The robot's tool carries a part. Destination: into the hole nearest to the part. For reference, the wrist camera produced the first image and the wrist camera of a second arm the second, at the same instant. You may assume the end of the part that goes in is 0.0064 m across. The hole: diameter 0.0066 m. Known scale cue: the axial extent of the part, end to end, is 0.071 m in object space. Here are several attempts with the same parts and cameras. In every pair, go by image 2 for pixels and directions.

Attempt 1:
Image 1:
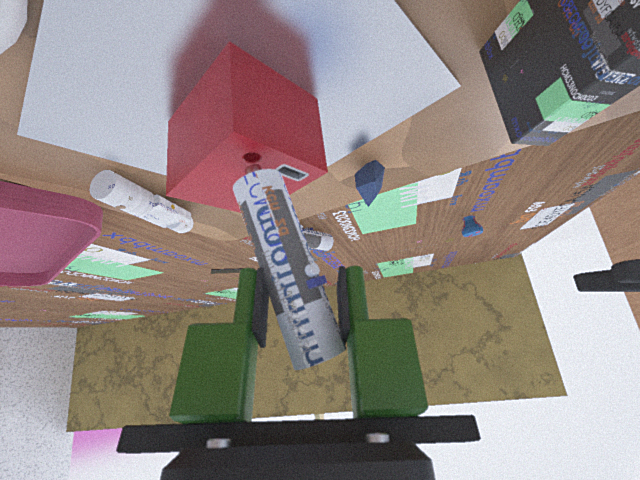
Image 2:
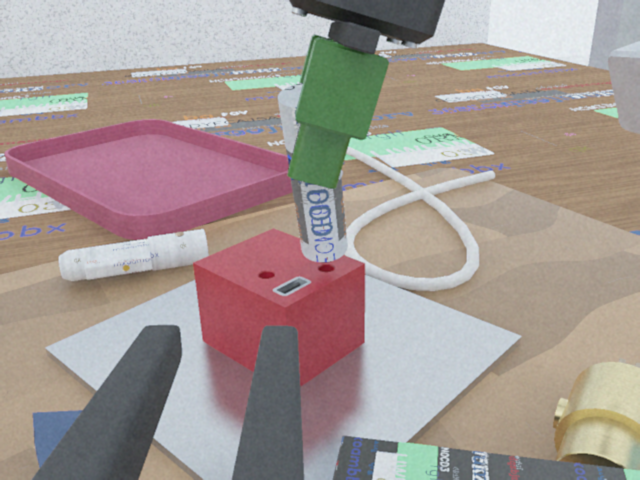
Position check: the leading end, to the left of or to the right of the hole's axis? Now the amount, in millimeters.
0 mm

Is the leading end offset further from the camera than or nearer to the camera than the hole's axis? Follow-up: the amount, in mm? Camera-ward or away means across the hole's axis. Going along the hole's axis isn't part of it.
0 mm

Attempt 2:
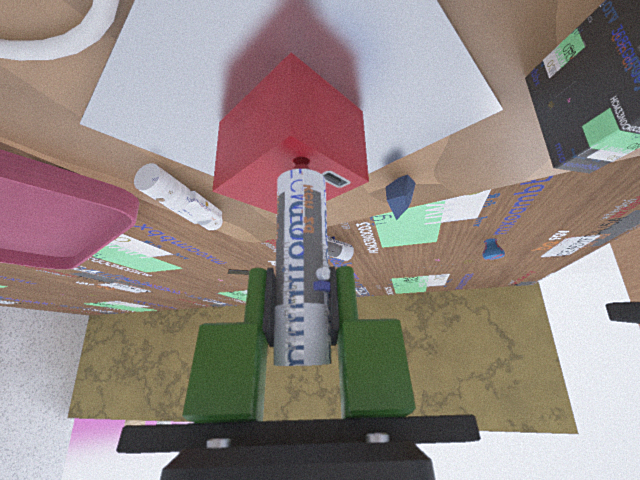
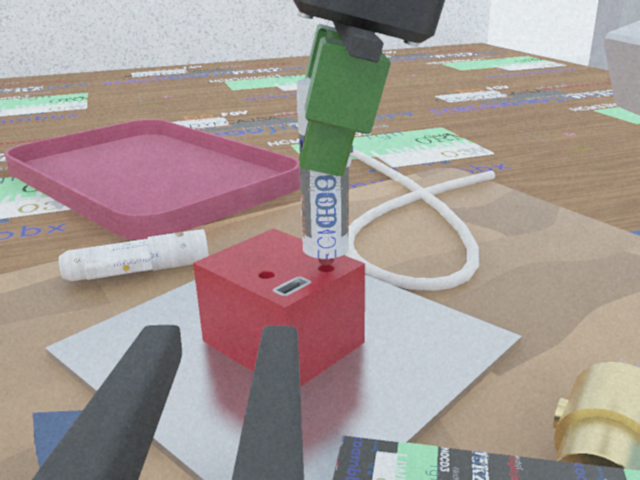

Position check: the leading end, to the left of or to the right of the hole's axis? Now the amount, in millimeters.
0 mm

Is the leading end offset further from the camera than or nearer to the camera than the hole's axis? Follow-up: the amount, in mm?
0 mm

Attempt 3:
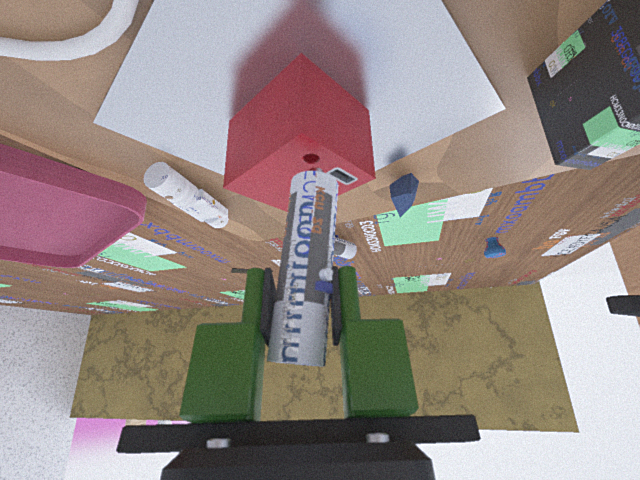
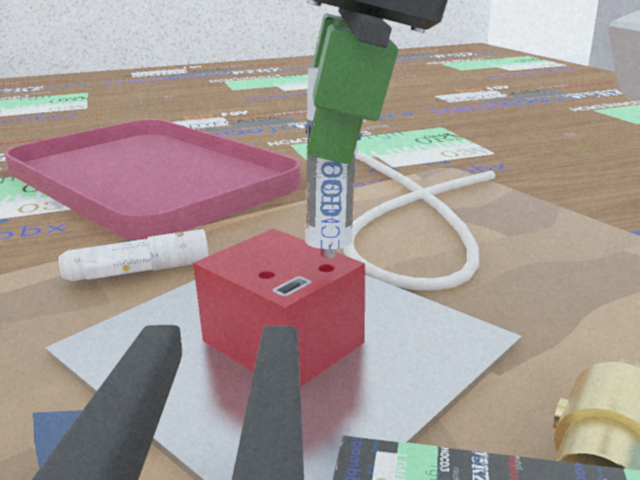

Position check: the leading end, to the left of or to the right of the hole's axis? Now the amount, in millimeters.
1 mm right

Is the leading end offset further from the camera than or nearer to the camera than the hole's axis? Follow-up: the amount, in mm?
2 mm nearer
